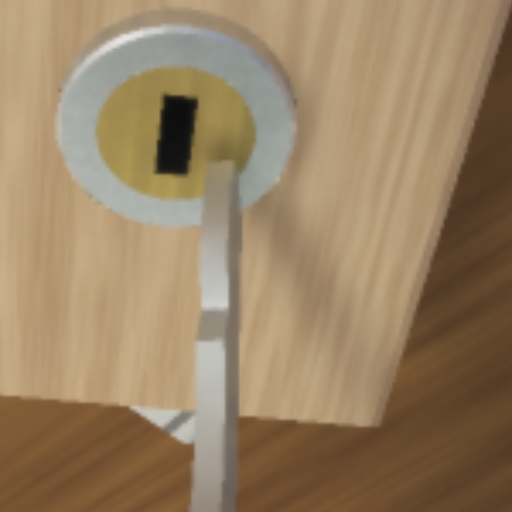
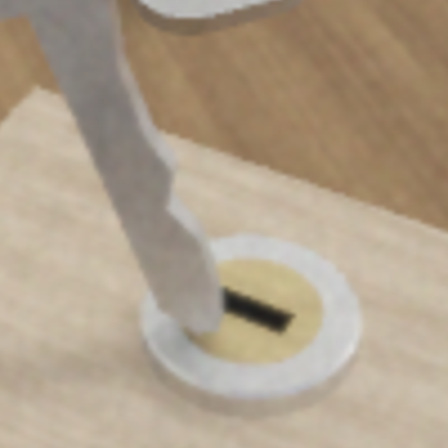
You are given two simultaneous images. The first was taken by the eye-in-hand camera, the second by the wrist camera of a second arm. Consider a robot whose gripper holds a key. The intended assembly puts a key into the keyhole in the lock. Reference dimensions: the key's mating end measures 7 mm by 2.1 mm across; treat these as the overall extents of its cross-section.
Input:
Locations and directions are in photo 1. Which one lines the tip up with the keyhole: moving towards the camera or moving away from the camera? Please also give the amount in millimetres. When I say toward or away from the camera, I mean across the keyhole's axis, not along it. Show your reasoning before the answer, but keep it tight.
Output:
Photo 1: tip at [222, 168], keyhole at [175, 136]
Photo 2: tip at [209, 323], keyhole at [250, 310]
Let g be the gap along the axis, d the offset away from photo 1's camera, and s the offset to the right in photo 1
s ≈ 3.9 mm
In photo 1 it looks 2.5 mm out along the axis: 0.56 g + 0.83 d - 0.03 s = 2.5
In photo 2 it looks -3.5 mm across the axis (right is positive): -0.94 d - 0.33 s = -3.5
Solving: g = 1.2 mm, d = 2.4 mm
So: Towards, 2.4 mm
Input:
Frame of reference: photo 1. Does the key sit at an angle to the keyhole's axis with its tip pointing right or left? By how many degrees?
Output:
Right, 1 deg
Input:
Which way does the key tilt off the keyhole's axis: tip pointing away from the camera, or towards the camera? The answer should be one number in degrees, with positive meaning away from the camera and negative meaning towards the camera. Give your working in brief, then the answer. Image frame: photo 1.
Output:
If it were straight, the key would be seen about 35° from end-on
It's seen about 56° from end-on
Its tail end leans 56 - 35 = 21° away from the camera, so its tip points towards the camera
So: -21
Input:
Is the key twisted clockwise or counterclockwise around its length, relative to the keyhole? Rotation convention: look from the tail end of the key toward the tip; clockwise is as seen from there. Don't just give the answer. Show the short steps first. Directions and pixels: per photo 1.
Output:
Across its tip, its midline runs from [209, 169] to [235, 167]
Matched to the keyhole, that would run from [209, 167] to [235, 169]
So it's rolled about 18° counterclockwise
So: Counterclockwise
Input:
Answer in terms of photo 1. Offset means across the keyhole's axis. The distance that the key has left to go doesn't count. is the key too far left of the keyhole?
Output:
no
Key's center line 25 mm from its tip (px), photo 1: [213, 456]
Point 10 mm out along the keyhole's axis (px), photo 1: [173, 210]
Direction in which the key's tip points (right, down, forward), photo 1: [0.04, -0.89, 0.45]
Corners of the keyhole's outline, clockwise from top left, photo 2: [219, 284], [296, 315], [282, 336], [204, 305]
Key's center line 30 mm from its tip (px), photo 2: [87, 38]
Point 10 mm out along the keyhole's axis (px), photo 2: [253, 230]
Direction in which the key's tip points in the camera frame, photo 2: [0.36, 0.80, 0.48]
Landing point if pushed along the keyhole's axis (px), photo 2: [209, 332]
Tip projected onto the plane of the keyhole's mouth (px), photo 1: [222, 160]
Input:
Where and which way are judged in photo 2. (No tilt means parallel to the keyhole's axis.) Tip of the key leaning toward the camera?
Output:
Yes
